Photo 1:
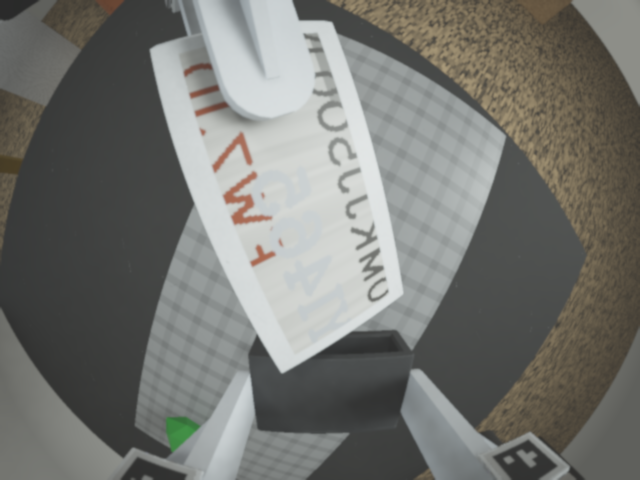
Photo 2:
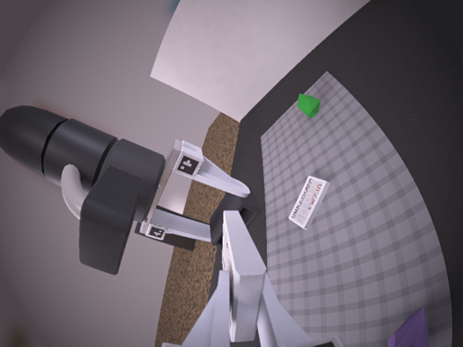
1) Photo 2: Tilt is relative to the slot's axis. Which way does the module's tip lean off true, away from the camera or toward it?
Away
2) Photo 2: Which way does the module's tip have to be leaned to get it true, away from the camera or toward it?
Toward
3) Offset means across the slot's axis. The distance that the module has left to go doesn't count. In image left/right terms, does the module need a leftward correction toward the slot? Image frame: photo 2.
No
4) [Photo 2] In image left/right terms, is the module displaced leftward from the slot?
Yes
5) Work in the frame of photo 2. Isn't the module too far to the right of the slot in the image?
No
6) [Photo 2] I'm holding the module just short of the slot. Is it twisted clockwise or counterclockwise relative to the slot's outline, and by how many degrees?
Counterclockwise, 25.7 degrees.
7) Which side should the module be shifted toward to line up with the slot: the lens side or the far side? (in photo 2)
the far side
